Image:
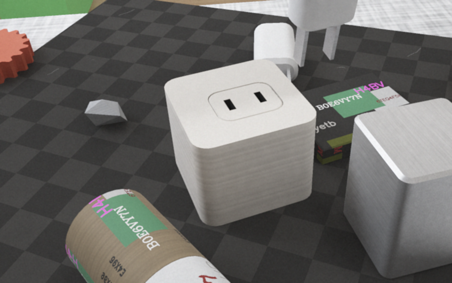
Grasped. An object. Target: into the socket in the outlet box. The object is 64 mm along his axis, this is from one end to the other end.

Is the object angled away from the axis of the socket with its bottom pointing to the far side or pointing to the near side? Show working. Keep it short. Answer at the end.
If it were straight, the object would be seen about 60° from end-on
It's seen about 52° from end-on
Its top leans 60 - 52 = 8° to the near side, so its bottom points to the far side
=> Far side
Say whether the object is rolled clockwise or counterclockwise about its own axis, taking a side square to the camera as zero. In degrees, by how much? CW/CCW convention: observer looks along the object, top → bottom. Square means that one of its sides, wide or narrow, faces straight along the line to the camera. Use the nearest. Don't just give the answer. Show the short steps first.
Across its bottom, its midline runs from [296, 62] to [329, 55]
Square to the camera, that would run from [294, 56] to [331, 61]
So it's rolled about 32° counterclockwise
=> Counterclockwise, 32 degrees
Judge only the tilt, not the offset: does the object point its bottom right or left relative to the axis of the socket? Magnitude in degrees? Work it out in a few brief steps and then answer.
Bottom at [313, 58]
20 mm back along its center line: [320, 14]
If it were straight, that would be at [315, 10]
The difference has a component of 4.6 px right
At about 2.83 px/mm, that's 4.6 / 2.83 = 1.6 mm
Its top leans asin(1.6 / 20) = 5° that way, so its bottom points left
=> Left, 5 degrees
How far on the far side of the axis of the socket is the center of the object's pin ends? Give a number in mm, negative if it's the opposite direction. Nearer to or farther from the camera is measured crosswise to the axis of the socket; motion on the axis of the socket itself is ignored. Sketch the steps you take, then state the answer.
Bottom at [313, 58], socket at [245, 100]
Gap along the axis ≈ 12.3 mm
Pushed straight in, it lands at [311, 86]
Its miss has a component of 14.4 px to the far side
Scale that way ≈ 1.4 px/mm
Offset = 14.4 / 1.4 = 10.3 mm
=> 10.3
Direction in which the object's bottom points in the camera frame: [-0.01, 0.68, 0.74]
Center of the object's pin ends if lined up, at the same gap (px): [243, 73]
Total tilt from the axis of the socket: 10 degrees
